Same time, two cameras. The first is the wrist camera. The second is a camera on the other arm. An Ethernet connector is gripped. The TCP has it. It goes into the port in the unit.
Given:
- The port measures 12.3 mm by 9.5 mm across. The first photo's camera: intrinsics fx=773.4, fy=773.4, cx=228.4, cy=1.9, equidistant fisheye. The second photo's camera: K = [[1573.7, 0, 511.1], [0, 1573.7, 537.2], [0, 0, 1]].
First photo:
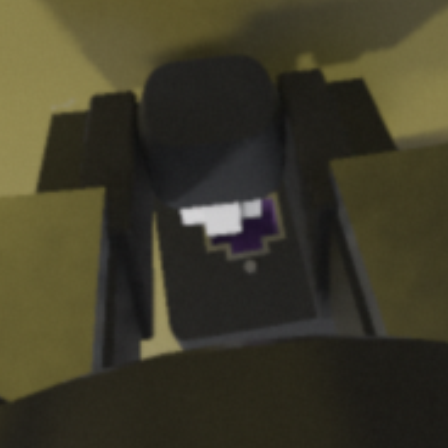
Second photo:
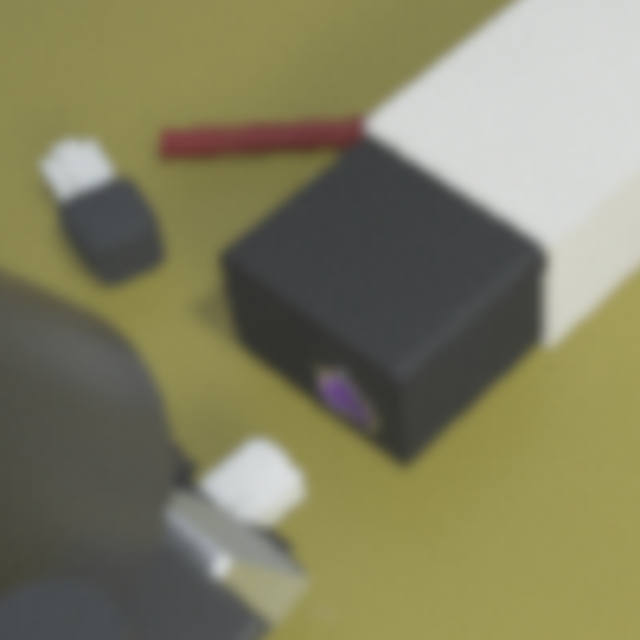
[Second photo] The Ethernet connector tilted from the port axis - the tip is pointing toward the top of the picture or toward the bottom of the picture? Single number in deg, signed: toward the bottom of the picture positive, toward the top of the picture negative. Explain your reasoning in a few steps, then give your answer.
Tip at (280, 466)
10 mm back along its center line: (240, 500)
If it were straight, that would be at (241, 501)
The difference has a component of 1.4 px toward the top of the picture
At about 5.58 px/mm, that's 1.4 / 5.58 = 0.3 mm
Its back end leans asin(0.3 / 10) = 2° that way, so its tip points toward the bottom of the picture
So: 2
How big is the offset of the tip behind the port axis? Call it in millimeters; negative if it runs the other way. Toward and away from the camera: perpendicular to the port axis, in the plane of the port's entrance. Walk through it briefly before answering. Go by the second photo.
The second photo: tip at (280, 466), port at (346, 401)
The first photo: tip at (220, 200), port at (242, 221)
Let g be the gap along the axis, d the offset away from the second photo's camera, and s the offset downward in the second photo
s ≈ 0.9 mm
In the second photo it looks 17.0 mm out along the axis: 0.92 g + 0.38 d = 17.0
In the first photo it looks 3.7 mm out along the axis: 0.35 g + 0.83 d + 0.44 s = 3.7
Solving: g = 20.4 mm, d = -4.6 mm
So: -4.6
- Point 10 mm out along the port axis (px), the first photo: (239, 201)
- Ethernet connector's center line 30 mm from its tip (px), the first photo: (208, 107)
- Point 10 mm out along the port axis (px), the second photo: (309, 433)
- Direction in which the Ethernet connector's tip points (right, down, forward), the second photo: [0.67, -0.63, 0.39]
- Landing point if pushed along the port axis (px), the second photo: (356, 398)
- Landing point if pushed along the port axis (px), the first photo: (228, 242)
